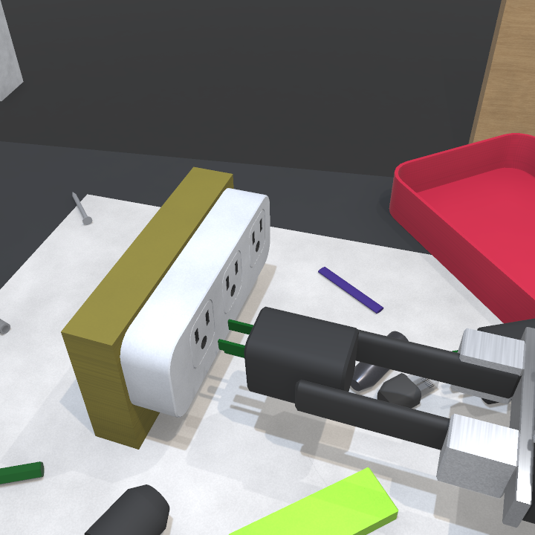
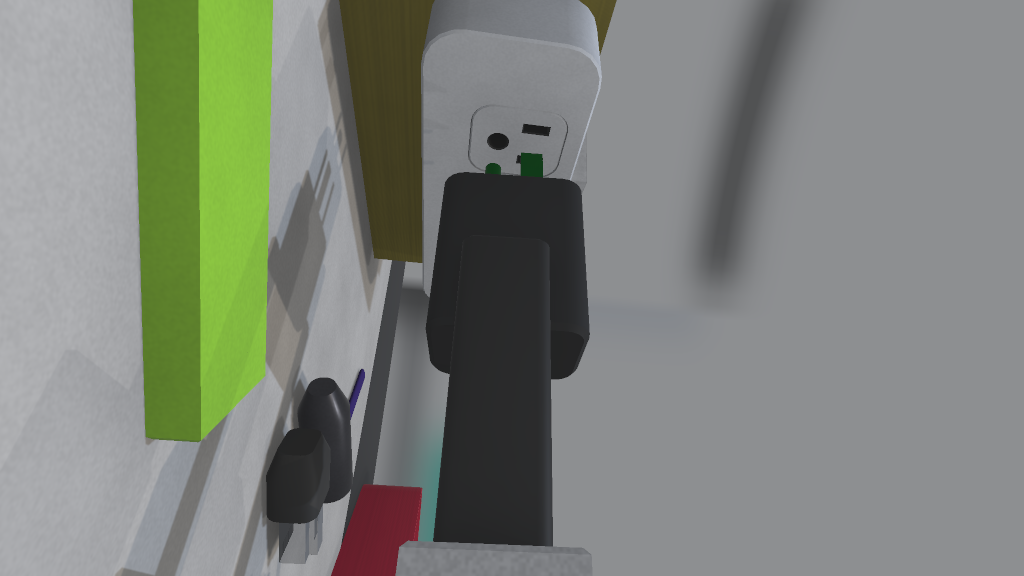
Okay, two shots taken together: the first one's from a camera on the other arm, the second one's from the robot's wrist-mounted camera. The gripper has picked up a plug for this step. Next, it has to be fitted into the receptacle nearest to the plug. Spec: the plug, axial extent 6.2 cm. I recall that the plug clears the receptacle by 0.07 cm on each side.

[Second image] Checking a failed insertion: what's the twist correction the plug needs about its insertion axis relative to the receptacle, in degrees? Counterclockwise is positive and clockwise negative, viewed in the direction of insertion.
-4°
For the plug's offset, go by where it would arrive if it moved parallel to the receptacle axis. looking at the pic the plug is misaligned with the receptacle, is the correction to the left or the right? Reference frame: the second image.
to the right
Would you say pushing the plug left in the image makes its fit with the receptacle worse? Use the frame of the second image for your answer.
Yes
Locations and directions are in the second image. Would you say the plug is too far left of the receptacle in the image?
Yes
